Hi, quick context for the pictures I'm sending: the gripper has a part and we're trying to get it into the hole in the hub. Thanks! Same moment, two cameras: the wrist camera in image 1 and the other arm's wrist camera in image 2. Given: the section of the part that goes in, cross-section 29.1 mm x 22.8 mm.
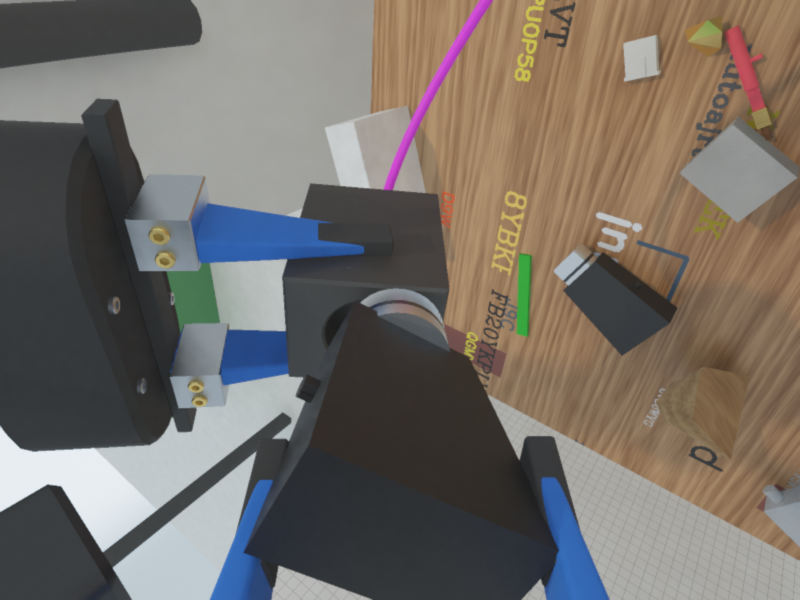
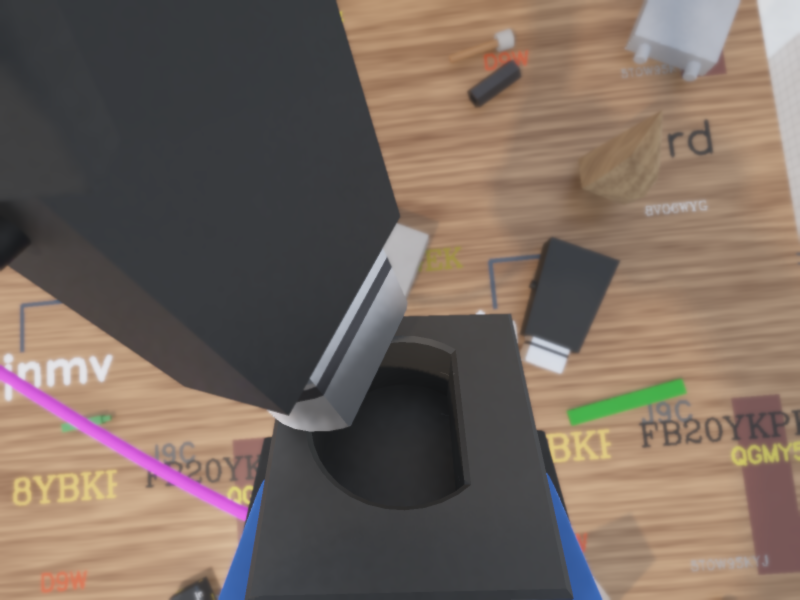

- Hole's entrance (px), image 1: (372, 338)
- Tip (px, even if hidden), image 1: (395, 331)
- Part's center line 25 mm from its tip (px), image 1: (397, 374)
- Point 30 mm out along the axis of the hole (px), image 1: (367, 412)
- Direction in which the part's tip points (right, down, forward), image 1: [-0.03, -0.39, 0.92]
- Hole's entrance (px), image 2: (402, 411)
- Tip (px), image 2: (340, 355)
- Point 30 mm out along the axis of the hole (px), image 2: (399, 289)
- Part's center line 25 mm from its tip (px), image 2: (268, 250)
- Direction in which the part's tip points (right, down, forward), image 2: [0.30, 0.64, 0.70]
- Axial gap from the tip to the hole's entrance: 6.9 mm
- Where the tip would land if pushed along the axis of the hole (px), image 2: (344, 378)
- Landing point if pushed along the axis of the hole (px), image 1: (396, 316)
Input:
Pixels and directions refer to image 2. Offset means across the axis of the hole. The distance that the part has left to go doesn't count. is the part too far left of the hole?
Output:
yes
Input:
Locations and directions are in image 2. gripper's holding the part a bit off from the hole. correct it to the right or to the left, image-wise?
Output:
to the right
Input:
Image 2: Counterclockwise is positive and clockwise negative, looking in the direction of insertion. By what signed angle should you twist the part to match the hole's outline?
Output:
+24°
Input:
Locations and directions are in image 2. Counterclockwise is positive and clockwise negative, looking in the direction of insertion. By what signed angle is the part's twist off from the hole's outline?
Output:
-24°
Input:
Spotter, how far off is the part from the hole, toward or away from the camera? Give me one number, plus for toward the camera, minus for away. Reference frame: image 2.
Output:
-8.0 mm
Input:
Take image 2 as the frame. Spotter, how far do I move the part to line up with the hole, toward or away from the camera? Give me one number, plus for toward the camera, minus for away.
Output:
+8.0 mm
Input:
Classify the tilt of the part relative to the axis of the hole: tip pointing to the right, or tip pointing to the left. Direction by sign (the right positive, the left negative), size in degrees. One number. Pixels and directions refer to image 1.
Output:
-1
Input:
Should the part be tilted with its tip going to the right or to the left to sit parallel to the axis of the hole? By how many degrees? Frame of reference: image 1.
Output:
1 degree right
